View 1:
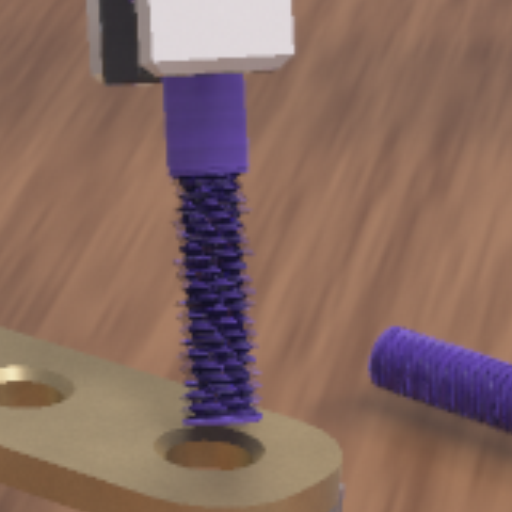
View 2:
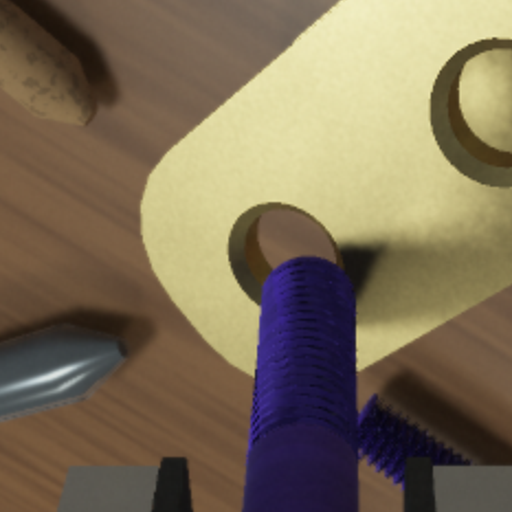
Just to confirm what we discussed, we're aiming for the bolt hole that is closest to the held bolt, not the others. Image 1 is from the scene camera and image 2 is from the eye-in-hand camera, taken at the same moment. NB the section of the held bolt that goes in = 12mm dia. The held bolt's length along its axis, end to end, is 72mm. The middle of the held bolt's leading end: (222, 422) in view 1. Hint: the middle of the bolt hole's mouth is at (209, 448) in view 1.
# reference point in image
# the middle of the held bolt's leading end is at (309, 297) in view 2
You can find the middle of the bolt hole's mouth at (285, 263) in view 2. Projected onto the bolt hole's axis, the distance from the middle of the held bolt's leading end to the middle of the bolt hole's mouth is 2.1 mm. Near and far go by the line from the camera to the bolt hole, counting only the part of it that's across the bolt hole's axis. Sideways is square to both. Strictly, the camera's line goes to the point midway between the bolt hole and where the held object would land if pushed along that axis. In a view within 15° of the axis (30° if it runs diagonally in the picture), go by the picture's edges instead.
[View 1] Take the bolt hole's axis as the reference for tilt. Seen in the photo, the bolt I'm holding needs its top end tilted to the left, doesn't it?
No

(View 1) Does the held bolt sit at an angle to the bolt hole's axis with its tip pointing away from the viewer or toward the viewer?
Toward

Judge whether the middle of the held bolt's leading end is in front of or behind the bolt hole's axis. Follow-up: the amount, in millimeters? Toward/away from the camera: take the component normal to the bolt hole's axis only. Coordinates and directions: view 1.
Behind, 5 mm

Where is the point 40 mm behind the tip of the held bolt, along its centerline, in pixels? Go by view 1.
(206, 144)

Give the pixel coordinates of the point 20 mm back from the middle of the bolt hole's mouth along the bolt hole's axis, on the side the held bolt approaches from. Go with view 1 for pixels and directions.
(215, 317)

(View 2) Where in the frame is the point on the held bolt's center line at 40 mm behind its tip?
(301, 493)

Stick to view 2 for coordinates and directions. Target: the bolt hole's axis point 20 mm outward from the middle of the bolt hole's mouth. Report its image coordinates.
(218, 342)

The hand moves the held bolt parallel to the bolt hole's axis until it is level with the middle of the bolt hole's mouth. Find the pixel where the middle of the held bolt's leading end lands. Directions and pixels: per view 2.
(315, 289)

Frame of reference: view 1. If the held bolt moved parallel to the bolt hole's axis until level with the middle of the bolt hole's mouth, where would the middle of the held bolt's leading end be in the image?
(222, 435)
